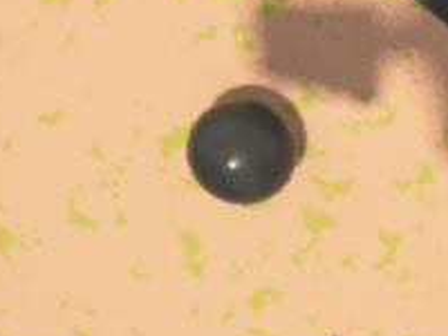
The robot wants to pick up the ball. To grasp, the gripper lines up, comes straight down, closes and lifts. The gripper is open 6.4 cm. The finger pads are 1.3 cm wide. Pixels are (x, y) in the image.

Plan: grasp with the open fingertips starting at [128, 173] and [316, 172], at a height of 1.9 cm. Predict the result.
It's held firmly, and lifts cleanly.
